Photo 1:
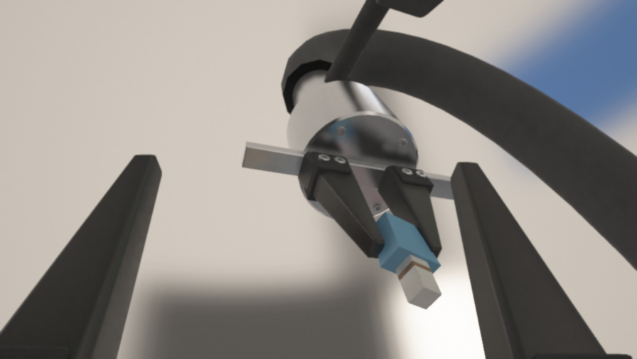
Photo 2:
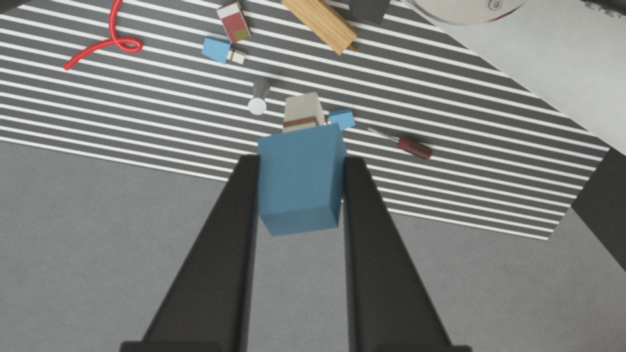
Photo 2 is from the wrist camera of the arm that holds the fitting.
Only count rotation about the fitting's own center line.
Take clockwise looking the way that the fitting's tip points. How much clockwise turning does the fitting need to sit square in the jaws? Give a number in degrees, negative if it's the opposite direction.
18
